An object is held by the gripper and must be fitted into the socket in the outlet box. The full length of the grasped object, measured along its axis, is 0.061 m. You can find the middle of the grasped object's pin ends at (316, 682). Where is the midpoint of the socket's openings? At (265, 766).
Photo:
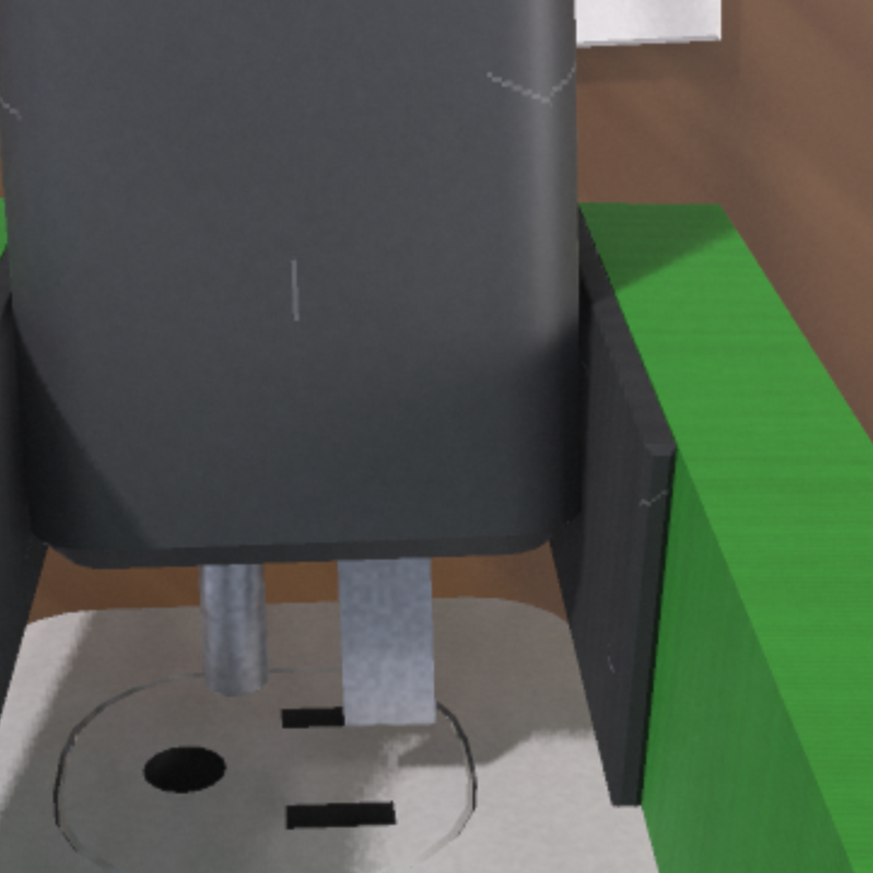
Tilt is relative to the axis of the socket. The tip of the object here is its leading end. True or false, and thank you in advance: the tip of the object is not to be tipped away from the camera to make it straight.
False
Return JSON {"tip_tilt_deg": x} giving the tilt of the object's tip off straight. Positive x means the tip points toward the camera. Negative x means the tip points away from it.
{"tip_tilt_deg": 2}
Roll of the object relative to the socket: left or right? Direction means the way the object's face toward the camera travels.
Left
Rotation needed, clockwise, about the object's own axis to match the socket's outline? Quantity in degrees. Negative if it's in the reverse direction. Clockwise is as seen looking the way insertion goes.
-3
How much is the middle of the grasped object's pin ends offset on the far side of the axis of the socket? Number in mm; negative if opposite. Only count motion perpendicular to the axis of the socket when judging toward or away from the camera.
2.6
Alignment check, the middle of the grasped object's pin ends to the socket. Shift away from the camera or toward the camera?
Toward
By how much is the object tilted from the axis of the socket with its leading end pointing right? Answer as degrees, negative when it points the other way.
1
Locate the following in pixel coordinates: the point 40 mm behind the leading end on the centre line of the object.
(292, 147)
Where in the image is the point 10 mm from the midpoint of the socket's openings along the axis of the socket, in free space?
(261, 641)
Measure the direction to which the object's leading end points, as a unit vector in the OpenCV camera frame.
[0.04, 0.98, 0.20]
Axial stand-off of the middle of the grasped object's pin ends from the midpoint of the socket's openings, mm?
5.2 mm
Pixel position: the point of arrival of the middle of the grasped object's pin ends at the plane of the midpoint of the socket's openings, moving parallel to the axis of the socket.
(318, 744)
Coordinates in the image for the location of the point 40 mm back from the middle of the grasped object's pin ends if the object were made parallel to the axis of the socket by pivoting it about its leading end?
(306, 151)
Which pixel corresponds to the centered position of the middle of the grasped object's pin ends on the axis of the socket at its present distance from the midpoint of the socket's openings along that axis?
(263, 702)
